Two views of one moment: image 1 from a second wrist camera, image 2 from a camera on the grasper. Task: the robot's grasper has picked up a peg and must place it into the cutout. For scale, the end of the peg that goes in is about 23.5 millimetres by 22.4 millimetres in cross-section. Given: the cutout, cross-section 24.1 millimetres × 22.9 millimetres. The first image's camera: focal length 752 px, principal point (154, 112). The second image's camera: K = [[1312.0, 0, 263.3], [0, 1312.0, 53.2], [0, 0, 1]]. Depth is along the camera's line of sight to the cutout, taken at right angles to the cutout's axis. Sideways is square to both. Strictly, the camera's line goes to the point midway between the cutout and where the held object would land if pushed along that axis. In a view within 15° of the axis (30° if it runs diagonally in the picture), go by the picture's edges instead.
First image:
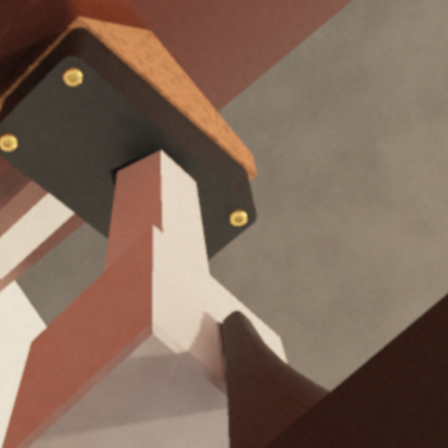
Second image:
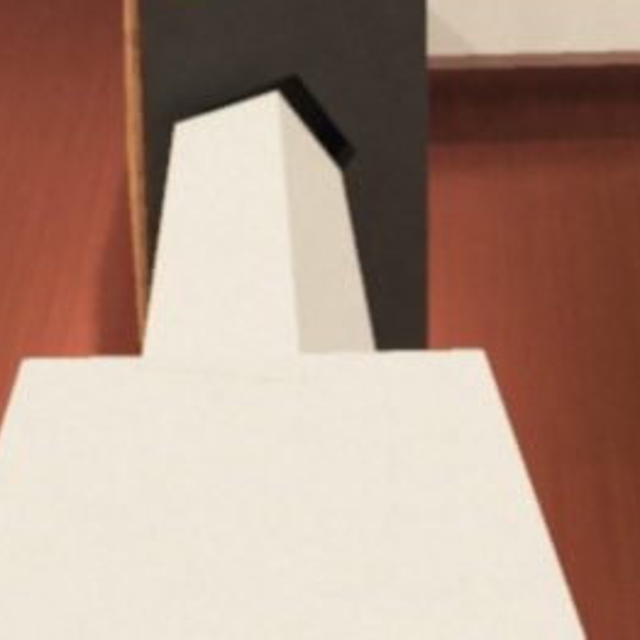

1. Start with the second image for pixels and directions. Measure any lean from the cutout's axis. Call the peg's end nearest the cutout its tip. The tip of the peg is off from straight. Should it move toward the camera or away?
away

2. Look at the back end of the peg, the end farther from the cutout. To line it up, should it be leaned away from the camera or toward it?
Toward it

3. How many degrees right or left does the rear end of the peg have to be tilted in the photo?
10° right.

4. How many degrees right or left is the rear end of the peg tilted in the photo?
10° left.

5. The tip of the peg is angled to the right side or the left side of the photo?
It is angled to the right side.

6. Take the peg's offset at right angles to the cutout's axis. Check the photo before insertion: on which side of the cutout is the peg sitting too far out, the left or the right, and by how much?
The left, 3 mm

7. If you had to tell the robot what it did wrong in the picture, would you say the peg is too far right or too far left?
I'd say it's too far left.

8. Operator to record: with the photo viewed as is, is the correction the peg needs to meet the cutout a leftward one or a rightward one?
Rightward
